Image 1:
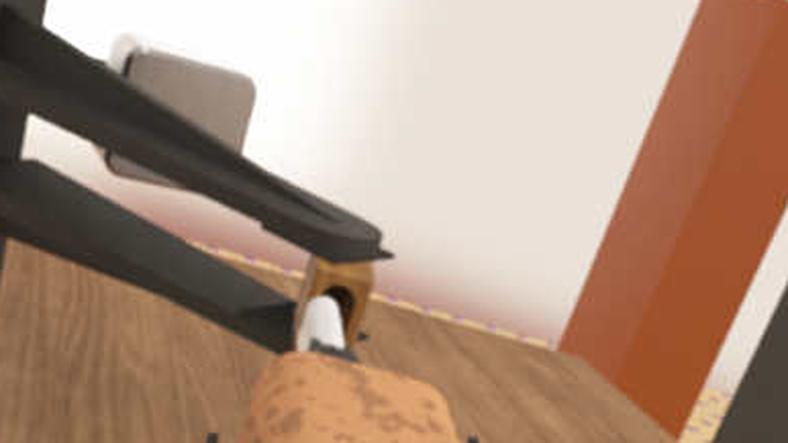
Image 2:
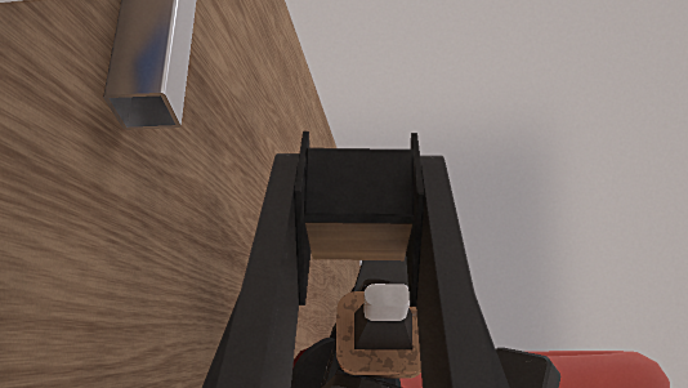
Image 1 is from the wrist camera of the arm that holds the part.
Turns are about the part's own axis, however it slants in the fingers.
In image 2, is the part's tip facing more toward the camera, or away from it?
Toward
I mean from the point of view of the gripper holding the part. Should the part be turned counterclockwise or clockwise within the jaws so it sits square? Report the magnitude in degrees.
Counterclockwise, 16 degrees
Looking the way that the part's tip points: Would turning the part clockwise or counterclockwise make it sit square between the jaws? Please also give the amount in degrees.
Counterclockwise, 16 degrees
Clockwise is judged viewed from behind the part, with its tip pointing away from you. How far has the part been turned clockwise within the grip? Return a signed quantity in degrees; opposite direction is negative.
16
